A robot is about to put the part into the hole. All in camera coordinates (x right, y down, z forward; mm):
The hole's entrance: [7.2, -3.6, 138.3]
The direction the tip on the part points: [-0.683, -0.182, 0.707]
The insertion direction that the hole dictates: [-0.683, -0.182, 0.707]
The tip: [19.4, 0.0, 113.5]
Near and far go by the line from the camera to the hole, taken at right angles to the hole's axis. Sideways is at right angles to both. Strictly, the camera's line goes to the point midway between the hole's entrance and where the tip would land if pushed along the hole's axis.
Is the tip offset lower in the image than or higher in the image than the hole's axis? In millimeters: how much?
higher, 0.2 mm
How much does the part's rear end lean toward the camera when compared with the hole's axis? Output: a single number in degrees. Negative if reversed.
0
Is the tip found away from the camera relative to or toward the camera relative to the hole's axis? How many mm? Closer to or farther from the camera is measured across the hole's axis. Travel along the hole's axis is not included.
toward, 8.5 mm
